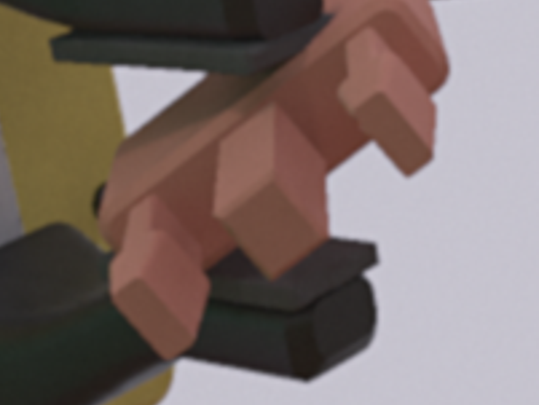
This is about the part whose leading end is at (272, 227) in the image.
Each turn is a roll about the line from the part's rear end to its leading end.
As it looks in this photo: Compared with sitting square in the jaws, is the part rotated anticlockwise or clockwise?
anticlockwise
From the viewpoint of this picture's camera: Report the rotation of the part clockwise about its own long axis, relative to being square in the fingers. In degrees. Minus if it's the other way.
-28.9
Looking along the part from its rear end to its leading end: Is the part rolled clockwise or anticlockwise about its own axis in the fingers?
clockwise
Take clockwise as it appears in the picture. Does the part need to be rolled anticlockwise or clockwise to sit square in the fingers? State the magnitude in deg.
28.9 deg clockwise
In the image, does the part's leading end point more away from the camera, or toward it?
toward
